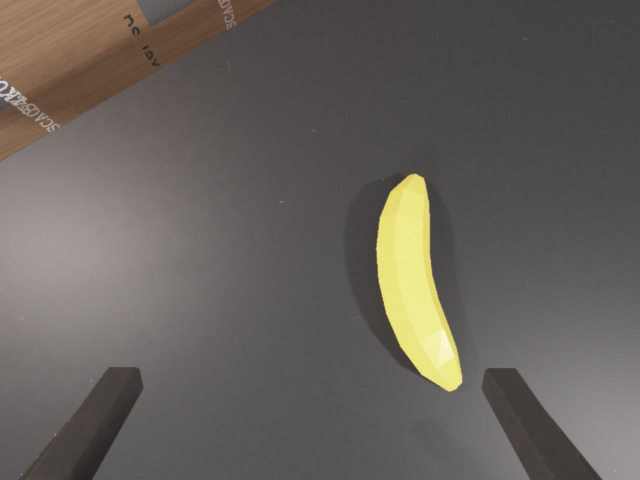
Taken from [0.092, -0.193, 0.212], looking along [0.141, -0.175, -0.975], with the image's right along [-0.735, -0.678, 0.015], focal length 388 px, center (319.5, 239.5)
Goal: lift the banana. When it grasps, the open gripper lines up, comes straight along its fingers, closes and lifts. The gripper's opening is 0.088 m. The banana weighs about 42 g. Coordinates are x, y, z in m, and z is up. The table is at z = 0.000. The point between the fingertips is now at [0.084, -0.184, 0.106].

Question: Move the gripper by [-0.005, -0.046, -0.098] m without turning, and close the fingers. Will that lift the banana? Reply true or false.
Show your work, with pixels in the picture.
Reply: Open fingertips: [296, 293] and [464, 294]
Their height above the table: 0.009 m
Way in: clear.
The fingers overlap it by 0.020 m from their tips.
Width at the pads: 0.027 m
Once gripped, the pads press on it head-on.
Weight: about 42 g
Center of mass: [412, 277]
The pads can hold that.
Answer: true
